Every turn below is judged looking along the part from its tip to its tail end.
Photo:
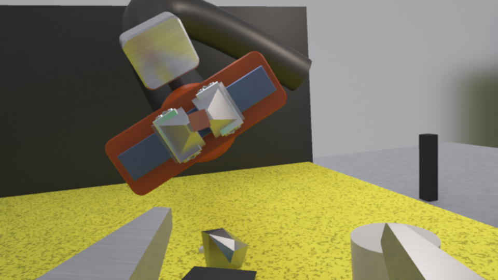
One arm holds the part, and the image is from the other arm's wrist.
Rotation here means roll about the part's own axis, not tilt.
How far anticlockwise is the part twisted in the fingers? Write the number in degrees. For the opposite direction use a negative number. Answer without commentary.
-12
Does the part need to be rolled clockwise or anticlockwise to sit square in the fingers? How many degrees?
12° anticlockwise
